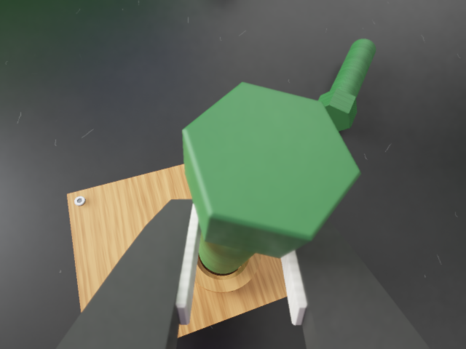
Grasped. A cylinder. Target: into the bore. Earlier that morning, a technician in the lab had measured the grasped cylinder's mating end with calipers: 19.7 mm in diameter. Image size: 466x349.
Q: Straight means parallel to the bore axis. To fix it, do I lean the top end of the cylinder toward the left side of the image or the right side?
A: Left side
